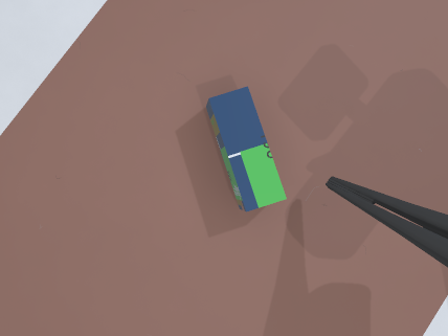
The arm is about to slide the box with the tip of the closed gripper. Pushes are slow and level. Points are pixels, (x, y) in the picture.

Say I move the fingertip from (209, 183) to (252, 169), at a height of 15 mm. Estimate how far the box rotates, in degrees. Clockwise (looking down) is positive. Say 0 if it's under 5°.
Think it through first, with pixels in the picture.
In the picture, it goes mostly right.
The center of mass is at (243, 149).
The push's line passes below the center of mass.
Pushing right, below the center of mass, turns it counterclockwise.
Answer: -32
